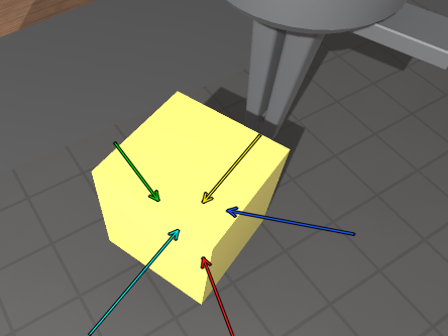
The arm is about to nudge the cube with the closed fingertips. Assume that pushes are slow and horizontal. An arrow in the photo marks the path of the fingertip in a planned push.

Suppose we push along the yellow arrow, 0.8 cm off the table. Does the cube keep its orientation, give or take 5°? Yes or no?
Yes
